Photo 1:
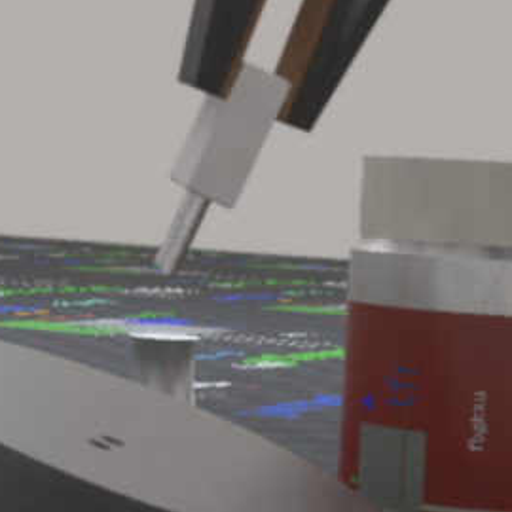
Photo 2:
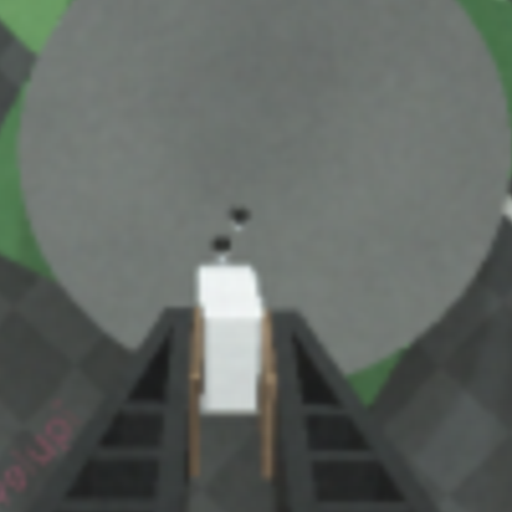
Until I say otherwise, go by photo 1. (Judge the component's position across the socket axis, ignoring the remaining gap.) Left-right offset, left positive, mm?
0.8 mm

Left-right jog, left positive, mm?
-0.8 mm

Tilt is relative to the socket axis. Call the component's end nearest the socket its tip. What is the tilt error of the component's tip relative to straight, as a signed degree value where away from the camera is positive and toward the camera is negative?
-3.1°

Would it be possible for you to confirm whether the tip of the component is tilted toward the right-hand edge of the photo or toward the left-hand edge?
It is tilted toward the left-hand edge.

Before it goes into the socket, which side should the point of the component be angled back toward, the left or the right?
It should be angled back toward the right.

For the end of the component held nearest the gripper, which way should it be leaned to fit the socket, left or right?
left
